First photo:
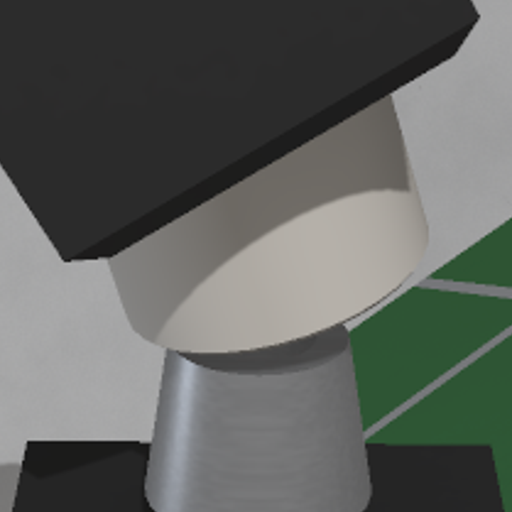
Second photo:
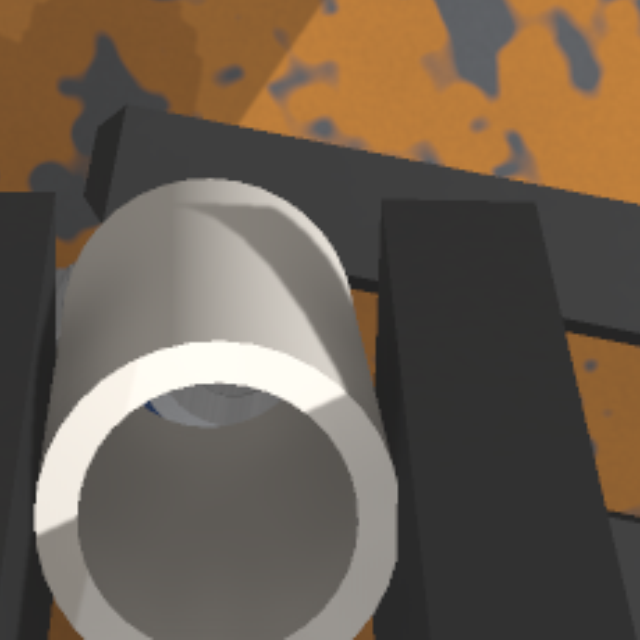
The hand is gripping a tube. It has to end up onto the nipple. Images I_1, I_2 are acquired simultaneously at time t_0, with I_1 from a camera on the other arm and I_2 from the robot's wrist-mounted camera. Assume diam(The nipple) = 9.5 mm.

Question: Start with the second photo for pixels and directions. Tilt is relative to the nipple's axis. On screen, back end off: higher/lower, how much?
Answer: Lower, 16°
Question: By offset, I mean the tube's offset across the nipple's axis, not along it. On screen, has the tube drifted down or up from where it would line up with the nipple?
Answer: Up
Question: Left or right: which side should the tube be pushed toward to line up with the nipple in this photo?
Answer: right
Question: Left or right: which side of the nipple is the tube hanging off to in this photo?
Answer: left
